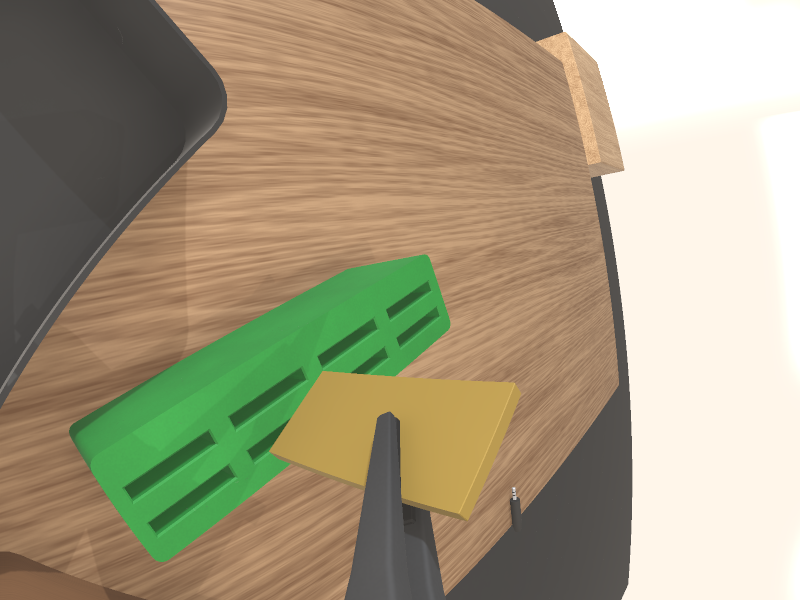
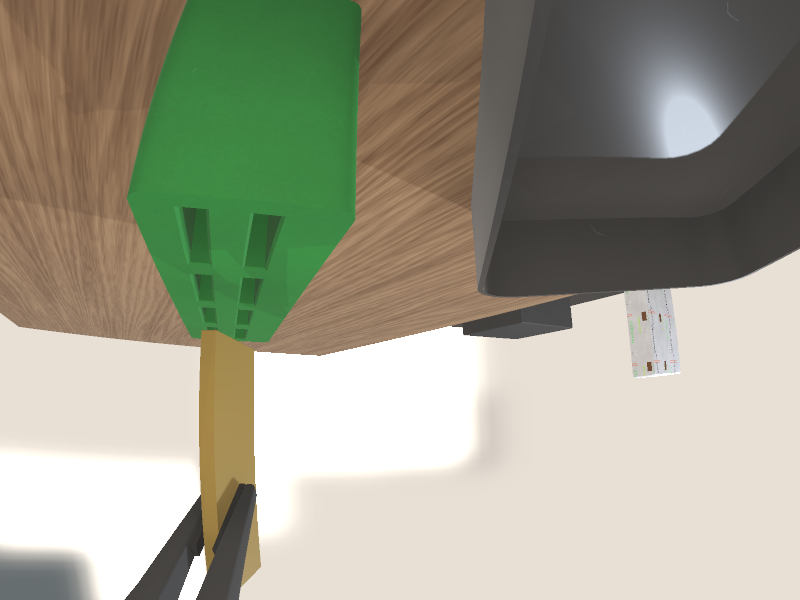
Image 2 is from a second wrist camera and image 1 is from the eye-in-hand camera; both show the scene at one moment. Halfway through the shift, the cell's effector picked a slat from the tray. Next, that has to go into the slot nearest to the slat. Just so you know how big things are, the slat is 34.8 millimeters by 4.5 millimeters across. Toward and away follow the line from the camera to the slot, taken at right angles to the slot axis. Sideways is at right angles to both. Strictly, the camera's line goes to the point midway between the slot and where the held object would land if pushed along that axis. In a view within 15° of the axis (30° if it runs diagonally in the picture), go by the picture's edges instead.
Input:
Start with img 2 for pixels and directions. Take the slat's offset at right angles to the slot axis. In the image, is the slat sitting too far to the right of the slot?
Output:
No
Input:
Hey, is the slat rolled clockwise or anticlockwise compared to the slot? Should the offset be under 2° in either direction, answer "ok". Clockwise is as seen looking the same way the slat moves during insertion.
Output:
anticlockwise
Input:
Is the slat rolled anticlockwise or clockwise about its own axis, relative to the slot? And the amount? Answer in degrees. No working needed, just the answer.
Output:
anticlockwise, 21°
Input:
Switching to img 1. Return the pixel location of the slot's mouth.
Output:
[270, 397]
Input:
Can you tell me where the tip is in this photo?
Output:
[300, 413]
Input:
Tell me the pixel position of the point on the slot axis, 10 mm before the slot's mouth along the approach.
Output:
[285, 400]
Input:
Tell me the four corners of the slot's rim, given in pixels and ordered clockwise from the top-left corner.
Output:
[229, 417], [302, 368], [307, 380], [236, 429]
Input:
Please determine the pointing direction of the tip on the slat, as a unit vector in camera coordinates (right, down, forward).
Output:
[-0.73, 0.08, 0.67]
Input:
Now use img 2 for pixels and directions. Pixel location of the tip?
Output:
[230, 340]
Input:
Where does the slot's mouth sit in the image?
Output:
[248, 293]
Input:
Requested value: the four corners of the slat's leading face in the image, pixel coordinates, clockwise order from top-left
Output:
[201, 329], [216, 329], [254, 349], [242, 349]
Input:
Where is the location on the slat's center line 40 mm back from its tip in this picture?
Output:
[230, 470]
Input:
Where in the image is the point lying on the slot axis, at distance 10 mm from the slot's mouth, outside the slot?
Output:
[247, 324]
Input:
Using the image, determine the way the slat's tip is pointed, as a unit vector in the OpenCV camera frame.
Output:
[-0.04, -0.96, 0.27]
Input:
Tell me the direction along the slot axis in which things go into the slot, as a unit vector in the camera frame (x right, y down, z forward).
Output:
[-0.03, -0.97, 0.25]
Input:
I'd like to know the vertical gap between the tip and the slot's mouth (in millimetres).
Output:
15.2 mm
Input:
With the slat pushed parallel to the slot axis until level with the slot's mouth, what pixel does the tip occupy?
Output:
[233, 292]
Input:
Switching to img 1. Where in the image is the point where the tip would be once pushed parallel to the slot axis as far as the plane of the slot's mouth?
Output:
[276, 409]
